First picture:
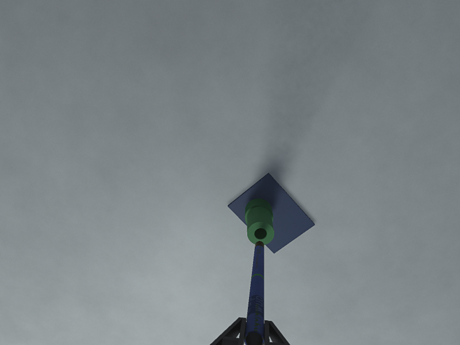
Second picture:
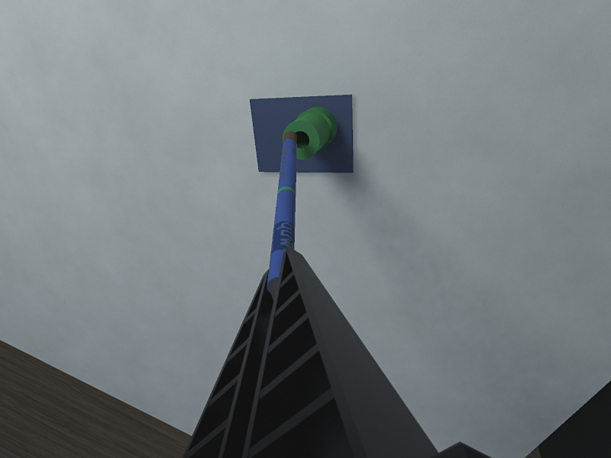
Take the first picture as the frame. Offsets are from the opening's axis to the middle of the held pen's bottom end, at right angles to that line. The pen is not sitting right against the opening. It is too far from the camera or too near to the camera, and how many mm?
Too far from the camera, by 5 mm.
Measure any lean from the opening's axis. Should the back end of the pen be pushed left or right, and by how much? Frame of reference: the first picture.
Right, 2°
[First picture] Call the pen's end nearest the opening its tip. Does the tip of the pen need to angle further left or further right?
Further left
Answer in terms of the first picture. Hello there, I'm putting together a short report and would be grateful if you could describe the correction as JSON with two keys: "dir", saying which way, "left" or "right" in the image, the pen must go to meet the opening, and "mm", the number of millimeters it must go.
{"dir": "right", "mm": 2}
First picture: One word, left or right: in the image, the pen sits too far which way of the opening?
left
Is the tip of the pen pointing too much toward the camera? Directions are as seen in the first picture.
No
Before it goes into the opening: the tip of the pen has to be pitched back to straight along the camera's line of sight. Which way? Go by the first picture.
Toward the lens
